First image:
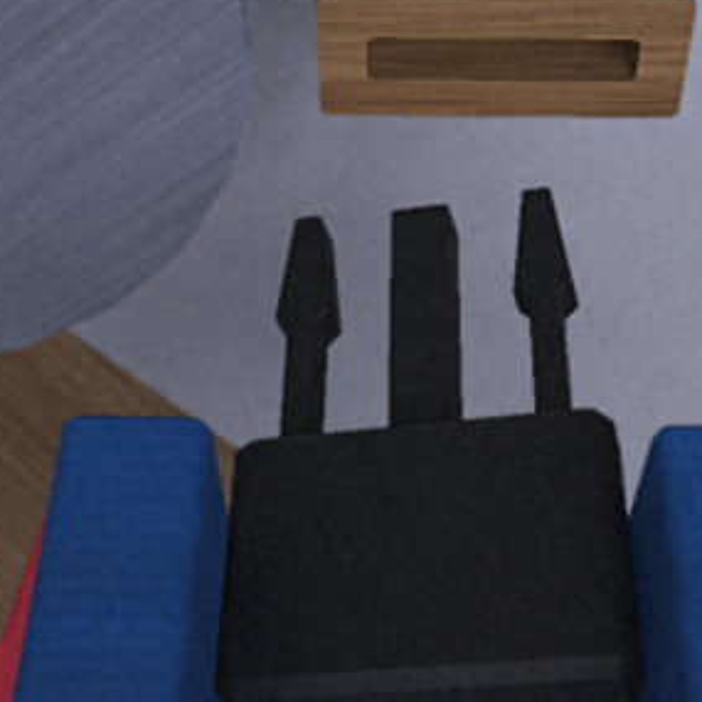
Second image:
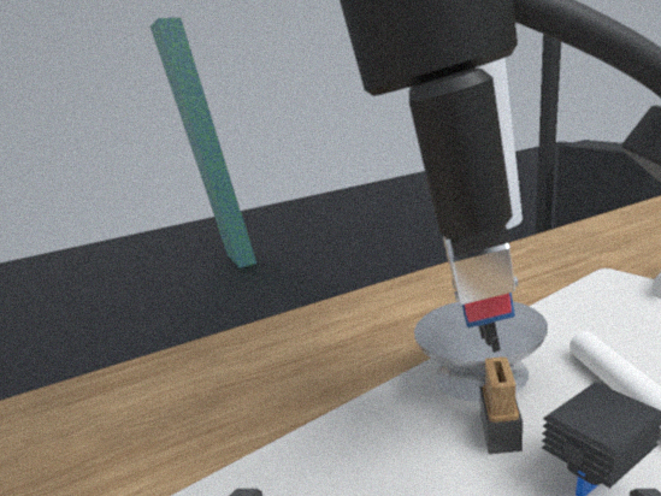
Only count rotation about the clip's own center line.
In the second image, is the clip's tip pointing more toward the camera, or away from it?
Away

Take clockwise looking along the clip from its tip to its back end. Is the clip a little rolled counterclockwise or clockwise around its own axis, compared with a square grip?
Clockwise

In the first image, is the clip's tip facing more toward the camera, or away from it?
Away
